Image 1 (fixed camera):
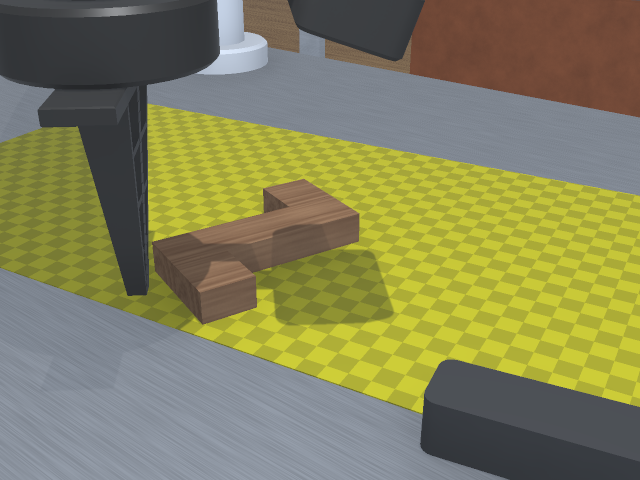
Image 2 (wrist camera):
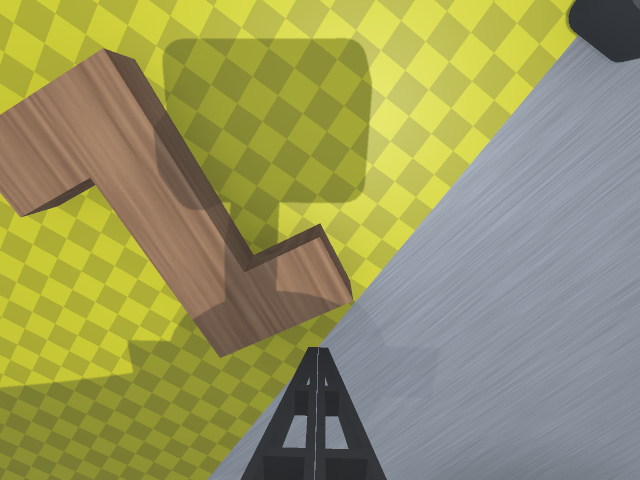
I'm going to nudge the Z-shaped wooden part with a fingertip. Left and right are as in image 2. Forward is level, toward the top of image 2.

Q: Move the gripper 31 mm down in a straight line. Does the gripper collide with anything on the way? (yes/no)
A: yes
